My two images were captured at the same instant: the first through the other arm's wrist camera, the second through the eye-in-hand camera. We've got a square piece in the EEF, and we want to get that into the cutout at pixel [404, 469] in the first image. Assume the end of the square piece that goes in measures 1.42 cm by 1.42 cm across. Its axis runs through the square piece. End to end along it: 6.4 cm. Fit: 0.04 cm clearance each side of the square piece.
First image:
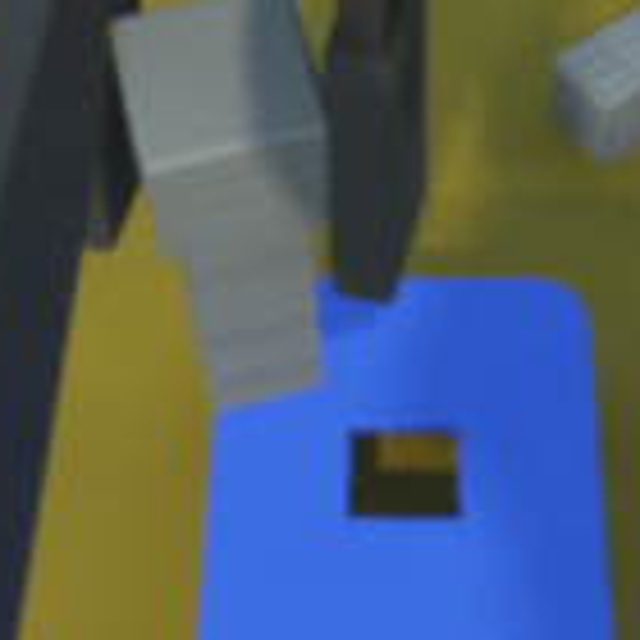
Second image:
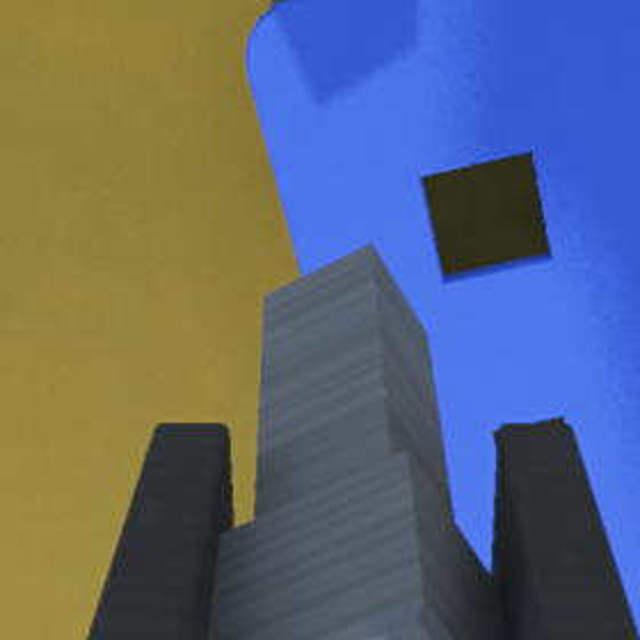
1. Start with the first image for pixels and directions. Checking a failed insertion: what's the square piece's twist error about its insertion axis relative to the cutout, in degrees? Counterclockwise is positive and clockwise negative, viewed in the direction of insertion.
16°

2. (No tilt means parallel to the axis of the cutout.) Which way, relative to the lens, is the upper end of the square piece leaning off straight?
Toward the lens

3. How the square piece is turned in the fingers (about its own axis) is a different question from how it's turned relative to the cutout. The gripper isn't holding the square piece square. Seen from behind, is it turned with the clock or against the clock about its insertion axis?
It's turned against the clock.

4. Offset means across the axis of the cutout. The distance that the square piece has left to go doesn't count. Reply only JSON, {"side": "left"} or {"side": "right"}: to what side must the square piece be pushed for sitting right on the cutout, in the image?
{"side": "right"}

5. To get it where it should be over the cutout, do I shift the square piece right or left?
right

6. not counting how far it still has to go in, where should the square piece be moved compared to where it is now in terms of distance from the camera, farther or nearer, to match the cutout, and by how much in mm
nearer, 1.7 mm

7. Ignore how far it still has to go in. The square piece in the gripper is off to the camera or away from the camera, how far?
Away from the camera, 1.7 mm.
